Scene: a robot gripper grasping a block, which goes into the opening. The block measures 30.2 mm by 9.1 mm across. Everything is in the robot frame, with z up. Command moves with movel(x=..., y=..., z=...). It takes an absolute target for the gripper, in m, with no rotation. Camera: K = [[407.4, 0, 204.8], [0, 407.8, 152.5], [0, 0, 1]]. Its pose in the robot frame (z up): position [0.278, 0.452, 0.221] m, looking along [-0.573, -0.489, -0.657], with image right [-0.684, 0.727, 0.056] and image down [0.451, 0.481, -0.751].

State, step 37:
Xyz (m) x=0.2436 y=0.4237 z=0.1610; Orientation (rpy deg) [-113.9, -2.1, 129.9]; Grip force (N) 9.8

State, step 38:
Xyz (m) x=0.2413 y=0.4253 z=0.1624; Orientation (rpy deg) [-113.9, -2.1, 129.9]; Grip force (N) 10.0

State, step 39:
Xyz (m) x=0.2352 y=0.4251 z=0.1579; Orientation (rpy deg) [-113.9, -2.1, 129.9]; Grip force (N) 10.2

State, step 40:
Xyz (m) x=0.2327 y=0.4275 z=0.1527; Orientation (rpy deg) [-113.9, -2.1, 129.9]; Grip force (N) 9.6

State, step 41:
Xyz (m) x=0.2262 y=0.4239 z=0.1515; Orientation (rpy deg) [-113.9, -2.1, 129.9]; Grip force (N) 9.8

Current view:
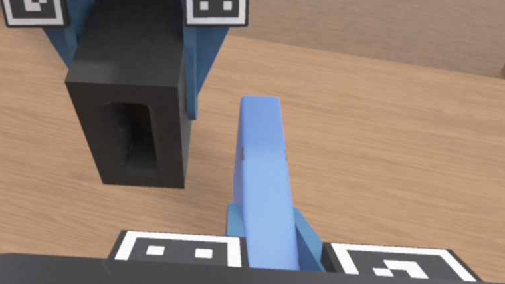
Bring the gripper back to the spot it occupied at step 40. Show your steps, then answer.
Now at x=0.2262 y=0.4239 z=0.1515
Move by x=0.0065 y=0.0036 z=0.0012
x: 0.2262 + 0.0065 = 0.2327
y: 0.4239 + 0.0036 = 0.4275
z: 0.1515 + 0.0012 = 0.1527
Answer: movel(x=0.2327, y=0.4275, z=0.1527)

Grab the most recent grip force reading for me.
9.8 N

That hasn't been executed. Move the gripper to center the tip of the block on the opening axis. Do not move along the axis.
movel(x=0.2454, y=0.3954, z=0.1352)
